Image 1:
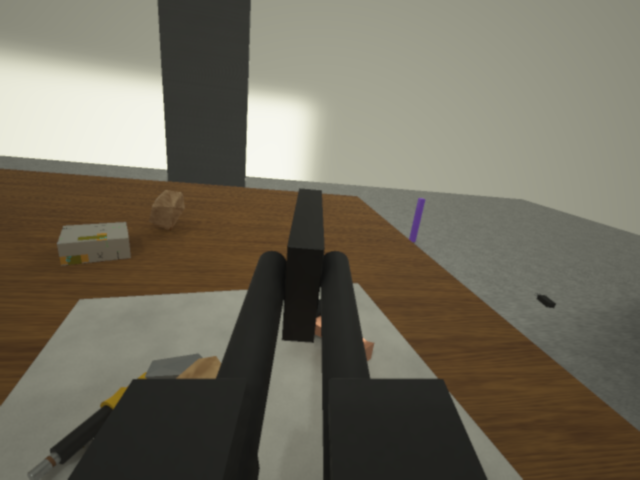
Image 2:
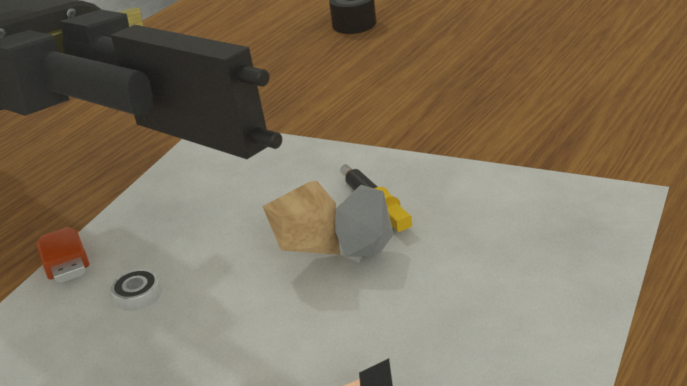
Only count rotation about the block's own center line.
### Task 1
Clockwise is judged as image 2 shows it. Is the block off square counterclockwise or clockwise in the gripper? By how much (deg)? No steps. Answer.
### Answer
Counterclockwise, 5°
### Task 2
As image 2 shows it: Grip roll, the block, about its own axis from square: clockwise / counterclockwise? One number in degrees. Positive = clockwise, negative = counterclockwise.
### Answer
-5
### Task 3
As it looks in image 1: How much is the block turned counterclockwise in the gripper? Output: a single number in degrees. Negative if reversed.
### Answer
-5
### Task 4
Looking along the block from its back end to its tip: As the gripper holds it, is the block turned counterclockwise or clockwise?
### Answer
Clockwise
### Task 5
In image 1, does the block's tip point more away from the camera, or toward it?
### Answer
Away
